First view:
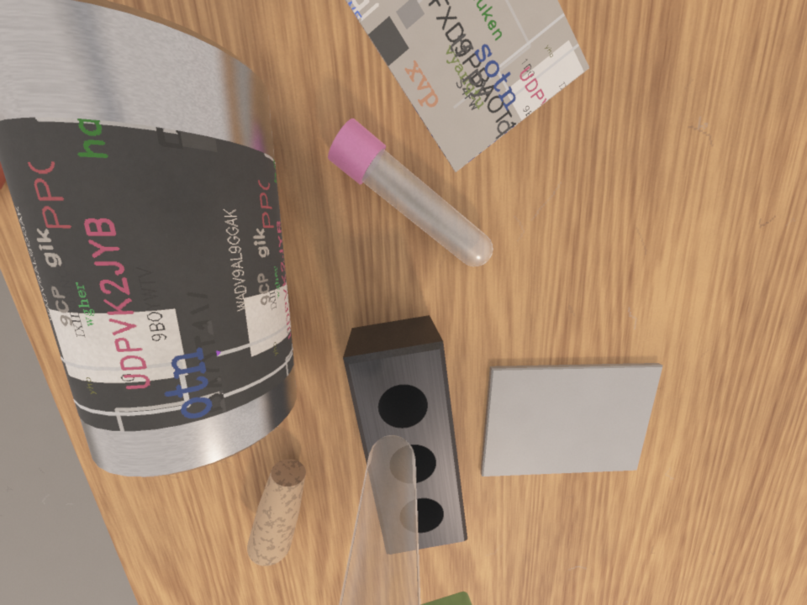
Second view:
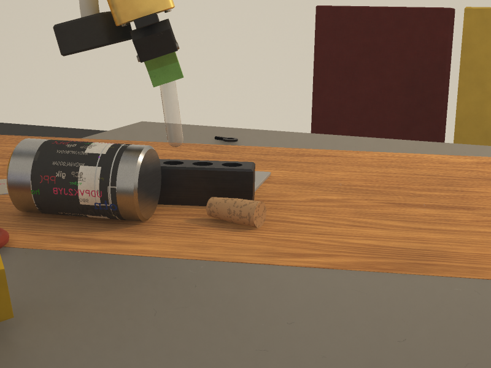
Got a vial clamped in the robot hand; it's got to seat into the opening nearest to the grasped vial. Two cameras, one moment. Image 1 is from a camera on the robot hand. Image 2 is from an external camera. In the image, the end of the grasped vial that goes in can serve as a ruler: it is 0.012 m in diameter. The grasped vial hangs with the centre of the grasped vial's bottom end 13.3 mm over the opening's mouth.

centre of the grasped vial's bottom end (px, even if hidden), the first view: [392, 446]
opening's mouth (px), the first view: [403, 406]
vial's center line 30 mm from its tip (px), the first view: [384, 551]
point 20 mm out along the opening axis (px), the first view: [408, 453]
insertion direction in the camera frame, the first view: [-0.06, -0.25, 0.97]
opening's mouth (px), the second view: [173, 162]
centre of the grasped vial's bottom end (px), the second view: [176, 146]
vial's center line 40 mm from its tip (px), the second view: [169, 94]
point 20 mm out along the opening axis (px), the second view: [173, 137]
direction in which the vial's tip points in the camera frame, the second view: [0.11, 0.96, 0.27]
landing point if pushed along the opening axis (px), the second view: [176, 164]
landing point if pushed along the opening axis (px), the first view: [391, 416]
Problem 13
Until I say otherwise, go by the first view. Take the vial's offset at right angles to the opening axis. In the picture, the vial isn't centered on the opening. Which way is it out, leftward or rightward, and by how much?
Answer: Leftward, 4 mm
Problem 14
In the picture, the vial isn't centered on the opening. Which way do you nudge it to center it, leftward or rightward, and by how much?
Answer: Rightward, 4 mm
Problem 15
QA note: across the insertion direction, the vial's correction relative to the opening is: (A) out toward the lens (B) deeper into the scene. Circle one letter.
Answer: A
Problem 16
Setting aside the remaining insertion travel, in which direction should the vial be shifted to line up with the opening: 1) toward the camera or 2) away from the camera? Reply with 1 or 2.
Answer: 1
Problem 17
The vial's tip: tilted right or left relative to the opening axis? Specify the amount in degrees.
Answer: right, 4°
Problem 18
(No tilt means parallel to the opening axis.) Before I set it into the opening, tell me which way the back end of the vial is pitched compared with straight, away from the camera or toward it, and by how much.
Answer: Toward the camera by 7°
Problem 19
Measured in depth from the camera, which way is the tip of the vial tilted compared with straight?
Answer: Away from the camera
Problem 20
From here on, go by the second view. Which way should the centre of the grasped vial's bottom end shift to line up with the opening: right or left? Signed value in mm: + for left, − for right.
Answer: +2
